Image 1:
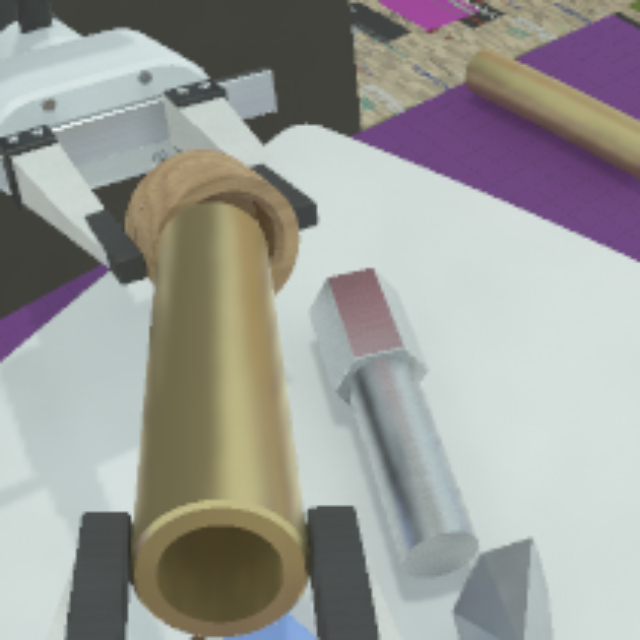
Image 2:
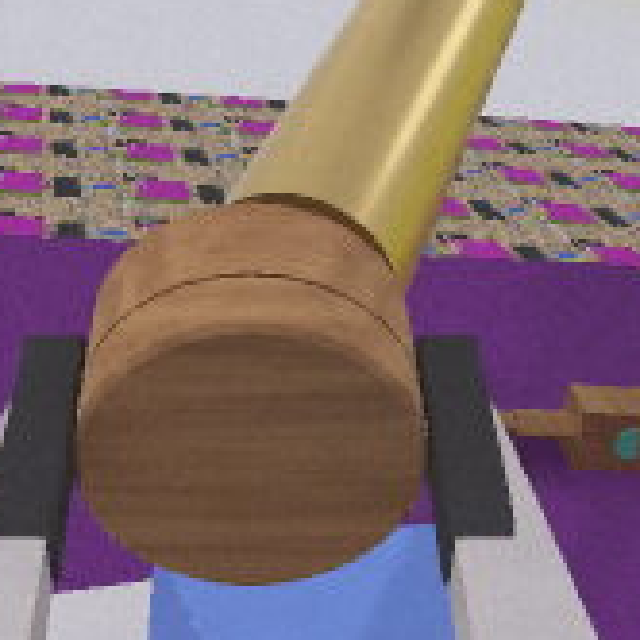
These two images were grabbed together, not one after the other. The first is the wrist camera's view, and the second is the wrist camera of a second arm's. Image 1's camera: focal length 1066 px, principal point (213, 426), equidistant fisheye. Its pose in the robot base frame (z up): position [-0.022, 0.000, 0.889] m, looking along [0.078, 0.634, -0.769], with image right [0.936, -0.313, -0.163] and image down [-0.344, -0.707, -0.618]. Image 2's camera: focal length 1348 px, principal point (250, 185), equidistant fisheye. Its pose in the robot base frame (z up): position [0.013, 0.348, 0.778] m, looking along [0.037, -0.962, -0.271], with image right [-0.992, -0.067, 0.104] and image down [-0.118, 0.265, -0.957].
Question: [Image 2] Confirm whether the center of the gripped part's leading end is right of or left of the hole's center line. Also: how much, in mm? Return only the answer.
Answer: Right, 6.0 mm
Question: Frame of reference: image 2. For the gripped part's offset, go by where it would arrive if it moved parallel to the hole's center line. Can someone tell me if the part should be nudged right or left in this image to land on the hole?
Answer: It should be nudged left.
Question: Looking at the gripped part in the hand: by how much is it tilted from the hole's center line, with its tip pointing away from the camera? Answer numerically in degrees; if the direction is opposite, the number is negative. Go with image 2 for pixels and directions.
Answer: 2.0
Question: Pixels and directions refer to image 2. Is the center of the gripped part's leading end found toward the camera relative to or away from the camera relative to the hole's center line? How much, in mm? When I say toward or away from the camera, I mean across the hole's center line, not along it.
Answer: Toward, 3.6 mm
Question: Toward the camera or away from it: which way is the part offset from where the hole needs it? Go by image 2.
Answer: Toward
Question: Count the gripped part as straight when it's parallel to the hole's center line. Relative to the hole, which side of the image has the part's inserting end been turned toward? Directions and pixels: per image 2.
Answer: Left
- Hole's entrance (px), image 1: (227, 251)
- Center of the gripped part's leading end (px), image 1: (212, 254)
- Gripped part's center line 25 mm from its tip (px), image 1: (213, 299)
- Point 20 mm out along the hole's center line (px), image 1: (258, 281)
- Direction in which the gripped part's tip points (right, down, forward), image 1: [-0.01, -0.54, 0.84]
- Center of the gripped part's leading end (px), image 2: (297, 281)
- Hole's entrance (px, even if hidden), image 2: (250, 338)
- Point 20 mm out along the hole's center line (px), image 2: (250, 249)
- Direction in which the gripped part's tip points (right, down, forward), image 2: [-0.33, 0.52, -0.79]
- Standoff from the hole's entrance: 6.8 mm
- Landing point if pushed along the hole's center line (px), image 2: (299, 313)
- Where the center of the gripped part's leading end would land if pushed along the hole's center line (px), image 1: (202, 244)
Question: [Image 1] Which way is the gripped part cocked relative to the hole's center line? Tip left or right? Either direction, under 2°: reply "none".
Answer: Right
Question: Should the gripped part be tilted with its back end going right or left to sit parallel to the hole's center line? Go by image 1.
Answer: Right
